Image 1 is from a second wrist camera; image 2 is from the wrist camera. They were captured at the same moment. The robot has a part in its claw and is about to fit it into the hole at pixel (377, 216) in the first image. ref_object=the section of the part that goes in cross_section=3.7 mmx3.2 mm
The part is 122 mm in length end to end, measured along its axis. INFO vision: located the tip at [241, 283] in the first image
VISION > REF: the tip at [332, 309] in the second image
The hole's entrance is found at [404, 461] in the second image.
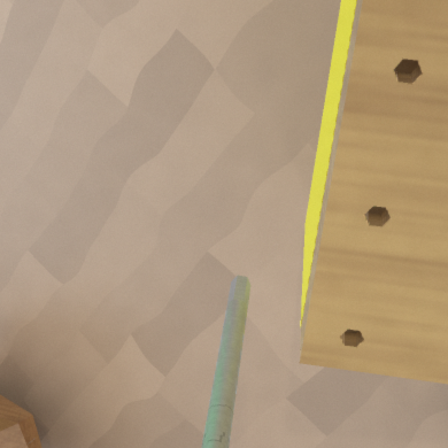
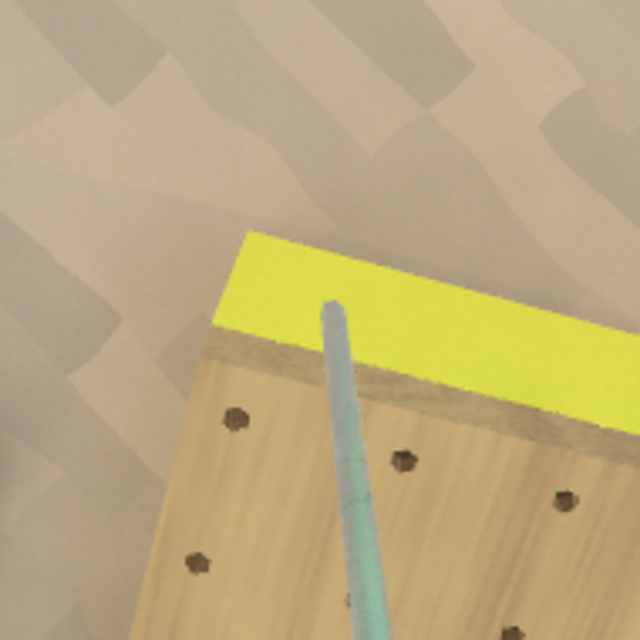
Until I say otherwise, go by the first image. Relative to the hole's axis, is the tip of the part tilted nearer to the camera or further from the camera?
Further
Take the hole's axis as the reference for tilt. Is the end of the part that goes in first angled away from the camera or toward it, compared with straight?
away
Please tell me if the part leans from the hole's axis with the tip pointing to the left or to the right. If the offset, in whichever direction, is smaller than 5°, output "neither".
neither
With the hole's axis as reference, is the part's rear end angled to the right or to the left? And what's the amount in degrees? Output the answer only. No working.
Right, 1°
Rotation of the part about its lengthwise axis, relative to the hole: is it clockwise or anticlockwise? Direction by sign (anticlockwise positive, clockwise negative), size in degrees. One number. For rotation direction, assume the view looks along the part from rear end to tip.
-3
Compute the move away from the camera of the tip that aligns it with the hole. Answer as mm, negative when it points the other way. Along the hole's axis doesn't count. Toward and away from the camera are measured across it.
-14.8
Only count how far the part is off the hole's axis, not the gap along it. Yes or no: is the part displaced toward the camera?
No
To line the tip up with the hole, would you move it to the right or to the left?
Right
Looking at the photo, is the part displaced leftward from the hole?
Yes
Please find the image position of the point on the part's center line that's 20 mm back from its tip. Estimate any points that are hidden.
[232, 337]
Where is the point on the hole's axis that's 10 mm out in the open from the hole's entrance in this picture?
[380, 247]
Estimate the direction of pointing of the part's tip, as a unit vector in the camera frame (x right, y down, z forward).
[0.12, -0.40, 0.91]
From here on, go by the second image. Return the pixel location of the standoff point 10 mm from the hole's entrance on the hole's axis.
[403, 497]
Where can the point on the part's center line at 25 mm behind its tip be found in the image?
[342, 395]
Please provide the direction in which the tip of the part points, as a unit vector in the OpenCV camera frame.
[-0.14, -0.40, 0.91]
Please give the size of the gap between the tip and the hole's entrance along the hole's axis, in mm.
0.3 mm
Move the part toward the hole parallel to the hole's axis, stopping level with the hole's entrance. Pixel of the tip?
[332, 308]
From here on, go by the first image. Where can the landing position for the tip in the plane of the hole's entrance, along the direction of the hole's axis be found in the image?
[241, 282]
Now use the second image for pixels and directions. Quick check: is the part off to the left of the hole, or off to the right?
It's off to the left.
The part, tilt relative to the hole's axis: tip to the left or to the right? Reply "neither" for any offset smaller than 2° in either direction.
Left
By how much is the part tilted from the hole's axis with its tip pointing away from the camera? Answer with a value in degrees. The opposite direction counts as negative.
-1
